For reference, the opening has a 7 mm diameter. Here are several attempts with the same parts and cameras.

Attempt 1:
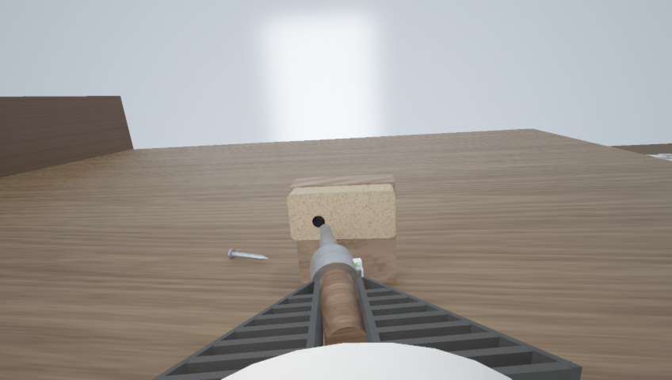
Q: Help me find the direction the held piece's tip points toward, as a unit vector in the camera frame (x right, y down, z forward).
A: [-0.11, -0.27, 0.96]
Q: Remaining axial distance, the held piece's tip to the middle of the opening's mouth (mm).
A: 6.7 mm

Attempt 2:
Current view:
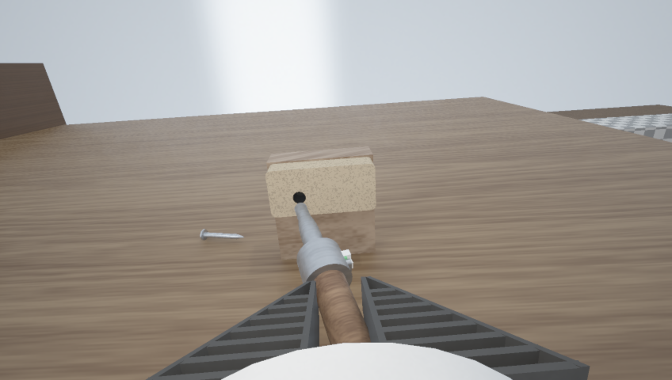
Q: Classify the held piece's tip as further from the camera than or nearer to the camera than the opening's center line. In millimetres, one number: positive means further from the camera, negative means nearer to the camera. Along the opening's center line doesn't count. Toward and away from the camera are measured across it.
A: -0.4
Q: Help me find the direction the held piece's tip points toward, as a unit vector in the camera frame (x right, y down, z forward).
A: [-0.29, -0.48, 0.83]
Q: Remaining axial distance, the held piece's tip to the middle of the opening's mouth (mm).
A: 12.8 mm

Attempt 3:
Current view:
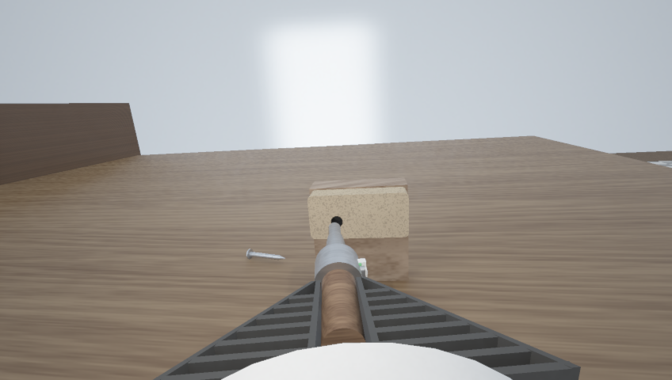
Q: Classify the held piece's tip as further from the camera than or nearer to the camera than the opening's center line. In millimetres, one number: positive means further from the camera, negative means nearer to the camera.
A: -3.7
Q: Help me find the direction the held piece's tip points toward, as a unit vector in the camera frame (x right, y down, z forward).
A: [-0.04, -0.28, 0.96]
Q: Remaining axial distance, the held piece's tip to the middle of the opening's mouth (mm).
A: 18.1 mm

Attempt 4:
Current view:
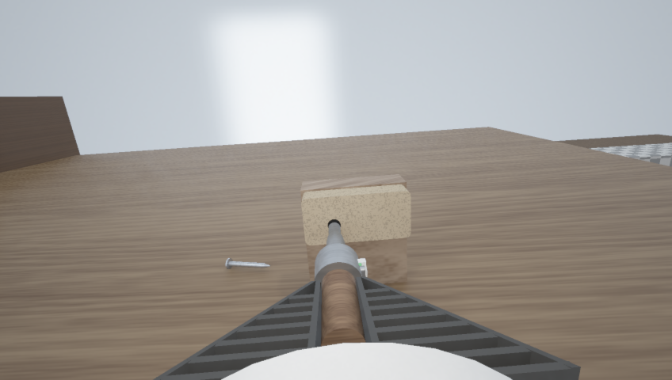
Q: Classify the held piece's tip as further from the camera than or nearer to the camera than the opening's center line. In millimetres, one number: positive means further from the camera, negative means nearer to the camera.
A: 0.0
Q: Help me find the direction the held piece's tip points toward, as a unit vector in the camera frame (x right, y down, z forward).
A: [-0.04, -0.28, 0.96]
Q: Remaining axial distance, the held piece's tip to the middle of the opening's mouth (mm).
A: 3.3 mm

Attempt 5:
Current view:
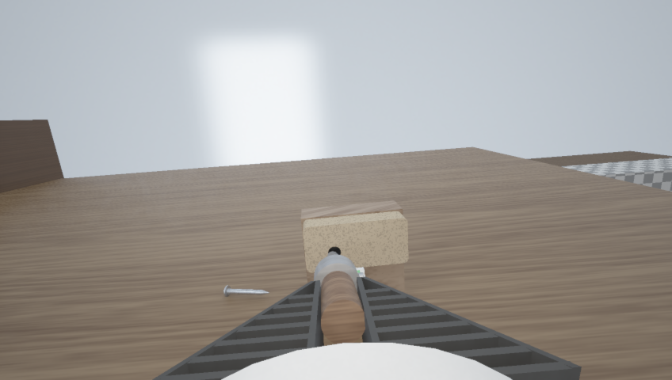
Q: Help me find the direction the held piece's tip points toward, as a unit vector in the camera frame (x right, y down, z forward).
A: [-0.05, -0.01, 1.00]
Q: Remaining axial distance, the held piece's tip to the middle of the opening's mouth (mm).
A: 5.4 mm

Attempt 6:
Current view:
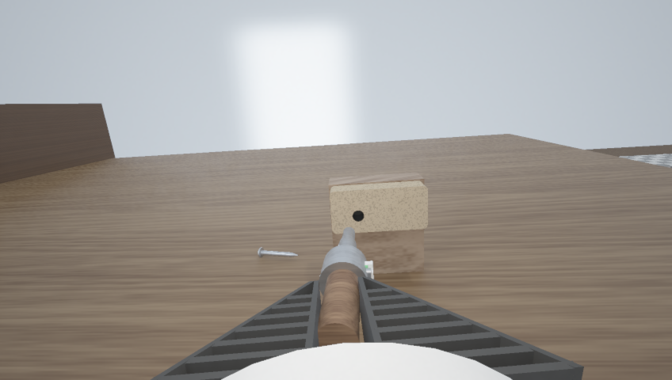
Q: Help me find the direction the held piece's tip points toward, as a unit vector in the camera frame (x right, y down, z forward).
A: [0.08, -0.24, 0.97]
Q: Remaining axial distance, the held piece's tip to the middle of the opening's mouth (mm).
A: 23.6 mm

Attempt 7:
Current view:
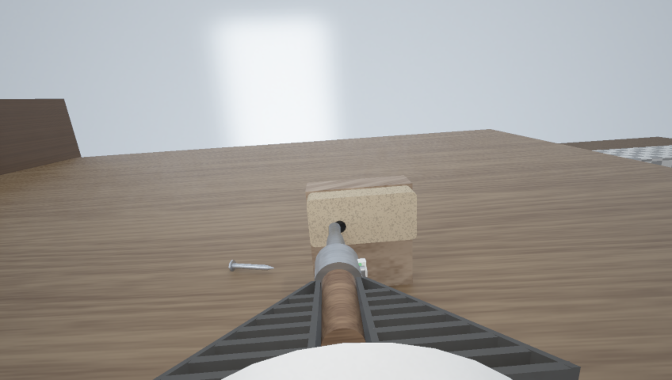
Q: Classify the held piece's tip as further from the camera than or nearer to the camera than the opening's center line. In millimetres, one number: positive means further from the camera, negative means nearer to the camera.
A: -0.3
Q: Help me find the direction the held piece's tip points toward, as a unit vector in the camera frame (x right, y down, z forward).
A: [-0.04, -0.28, 0.96]
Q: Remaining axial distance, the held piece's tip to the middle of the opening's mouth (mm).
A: 1.4 mm

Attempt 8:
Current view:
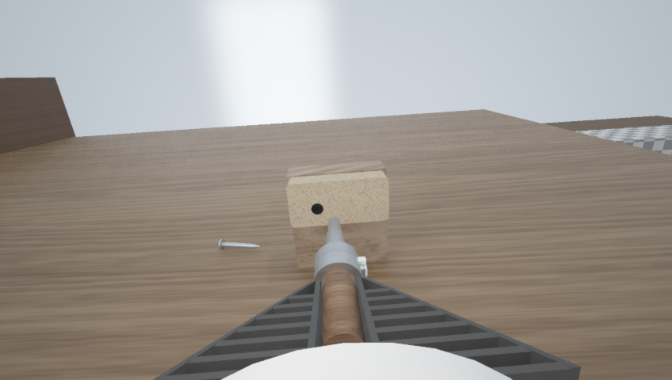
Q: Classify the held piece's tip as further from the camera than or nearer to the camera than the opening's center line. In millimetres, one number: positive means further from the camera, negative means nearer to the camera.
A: -0.1
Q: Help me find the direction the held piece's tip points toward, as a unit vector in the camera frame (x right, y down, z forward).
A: [-0.04, -0.34, 0.94]
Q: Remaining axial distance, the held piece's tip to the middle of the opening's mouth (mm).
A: 17.5 mm
